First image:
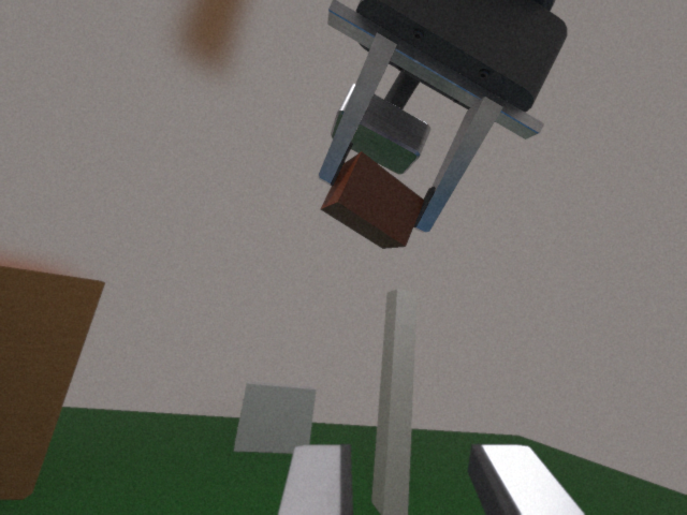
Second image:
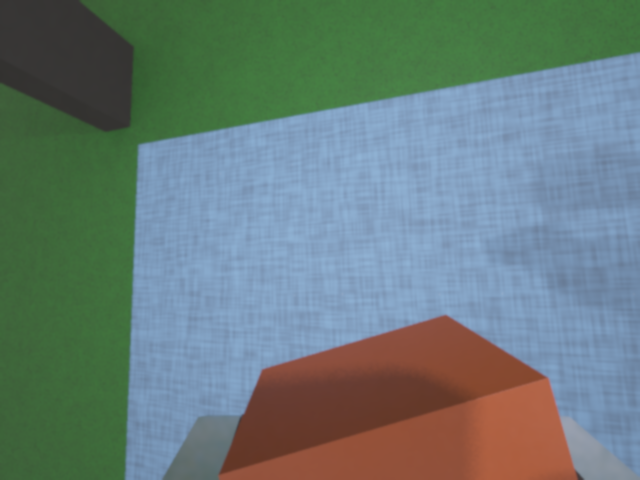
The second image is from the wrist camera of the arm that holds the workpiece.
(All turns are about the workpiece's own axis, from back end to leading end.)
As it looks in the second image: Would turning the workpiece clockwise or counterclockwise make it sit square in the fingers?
Clockwise
